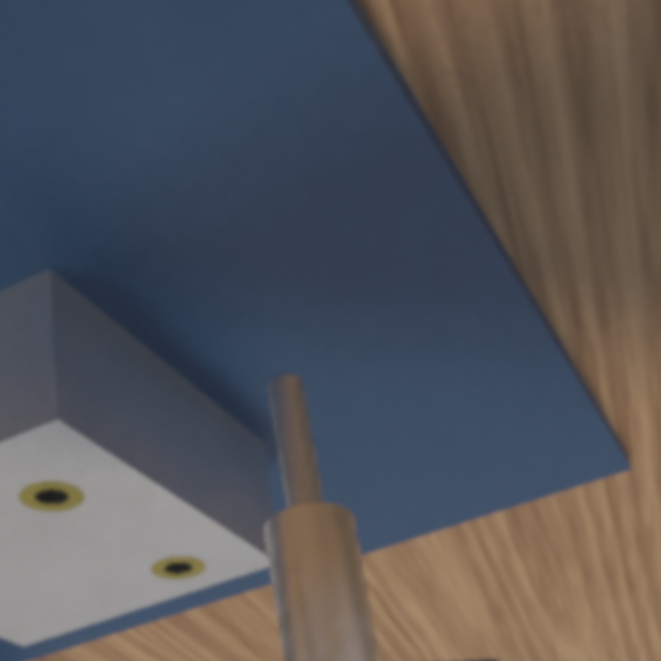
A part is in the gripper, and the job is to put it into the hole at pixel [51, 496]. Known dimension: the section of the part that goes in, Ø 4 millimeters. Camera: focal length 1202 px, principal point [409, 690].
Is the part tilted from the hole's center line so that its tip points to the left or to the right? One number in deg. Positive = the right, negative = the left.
-2.5

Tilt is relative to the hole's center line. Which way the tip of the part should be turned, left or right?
It should be turned to the right.

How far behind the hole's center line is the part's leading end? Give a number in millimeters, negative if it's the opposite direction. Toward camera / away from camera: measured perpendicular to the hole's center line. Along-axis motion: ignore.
-30.0

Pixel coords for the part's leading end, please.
[284, 380]

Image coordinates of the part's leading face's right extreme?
[296, 379]

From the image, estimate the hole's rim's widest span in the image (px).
35 px

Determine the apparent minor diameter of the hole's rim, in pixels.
16 px

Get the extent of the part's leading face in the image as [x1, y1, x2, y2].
[272, 373, 296, 387]

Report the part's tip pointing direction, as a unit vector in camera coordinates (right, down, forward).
[-0.18, -0.94, 0.31]

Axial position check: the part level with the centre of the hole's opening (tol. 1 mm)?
No

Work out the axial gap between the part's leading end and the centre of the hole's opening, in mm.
3.1 mm

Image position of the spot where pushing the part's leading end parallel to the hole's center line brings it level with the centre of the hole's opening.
[281, 356]

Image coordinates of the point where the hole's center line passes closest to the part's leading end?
[52, 518]
